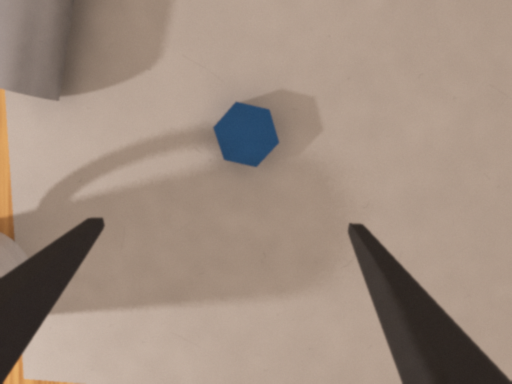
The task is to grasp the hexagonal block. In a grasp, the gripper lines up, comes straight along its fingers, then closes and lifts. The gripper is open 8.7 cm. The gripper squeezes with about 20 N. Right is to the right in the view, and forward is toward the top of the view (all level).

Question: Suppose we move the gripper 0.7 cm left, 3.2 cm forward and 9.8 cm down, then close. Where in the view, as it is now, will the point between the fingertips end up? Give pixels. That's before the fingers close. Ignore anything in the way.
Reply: (228, 131)

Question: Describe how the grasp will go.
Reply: It's held firmly, and lifts cleanly.

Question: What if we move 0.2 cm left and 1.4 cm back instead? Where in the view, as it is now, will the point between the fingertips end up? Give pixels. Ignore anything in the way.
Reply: (222, 261)

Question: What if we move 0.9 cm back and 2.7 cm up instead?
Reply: (217, 284)

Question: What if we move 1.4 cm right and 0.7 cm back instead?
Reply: (266, 243)

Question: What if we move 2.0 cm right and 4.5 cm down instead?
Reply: (274, 197)
